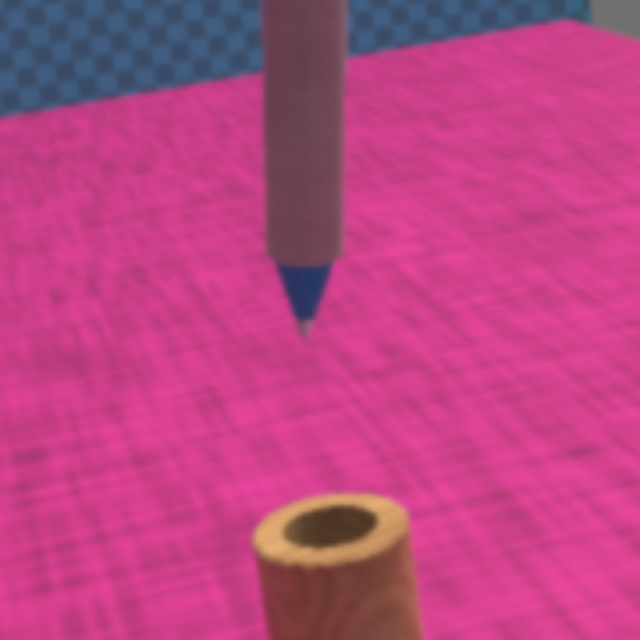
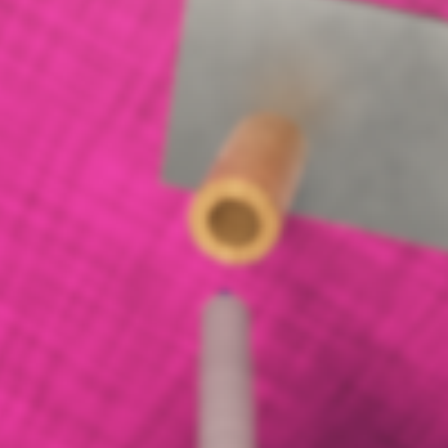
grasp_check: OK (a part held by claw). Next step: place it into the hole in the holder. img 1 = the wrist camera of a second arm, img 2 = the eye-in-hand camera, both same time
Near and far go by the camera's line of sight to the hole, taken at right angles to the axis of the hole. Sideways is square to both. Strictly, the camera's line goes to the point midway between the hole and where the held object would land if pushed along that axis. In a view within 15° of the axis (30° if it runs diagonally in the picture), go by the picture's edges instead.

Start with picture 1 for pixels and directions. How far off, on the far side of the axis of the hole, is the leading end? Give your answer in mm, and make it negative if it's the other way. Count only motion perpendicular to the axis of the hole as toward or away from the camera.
-4.2
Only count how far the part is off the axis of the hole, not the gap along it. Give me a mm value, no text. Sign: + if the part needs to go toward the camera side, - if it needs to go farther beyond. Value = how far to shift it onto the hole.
-4.2
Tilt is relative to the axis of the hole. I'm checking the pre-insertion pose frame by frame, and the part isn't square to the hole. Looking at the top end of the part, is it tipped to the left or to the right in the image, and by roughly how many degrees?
To the right, about 7°
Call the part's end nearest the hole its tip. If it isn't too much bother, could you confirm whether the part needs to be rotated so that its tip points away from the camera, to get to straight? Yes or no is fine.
No
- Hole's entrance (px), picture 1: [330, 526]
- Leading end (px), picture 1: [304, 337]
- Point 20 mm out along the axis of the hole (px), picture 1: [308, 374]
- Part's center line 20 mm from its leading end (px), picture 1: [304, 177]
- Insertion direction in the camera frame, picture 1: [0.12, 0.95, 0.28]
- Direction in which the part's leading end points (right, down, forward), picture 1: [-0.01, 0.91, 0.42]
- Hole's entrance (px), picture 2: [233, 222]
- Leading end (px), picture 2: [225, 289]
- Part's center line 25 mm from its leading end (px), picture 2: [226, 354]
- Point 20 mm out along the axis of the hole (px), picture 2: [214, 262]
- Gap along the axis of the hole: 26.1 mm
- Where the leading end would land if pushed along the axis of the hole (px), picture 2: [248, 235]
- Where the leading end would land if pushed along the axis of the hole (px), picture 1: [333, 540]
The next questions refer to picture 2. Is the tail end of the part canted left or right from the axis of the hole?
Right
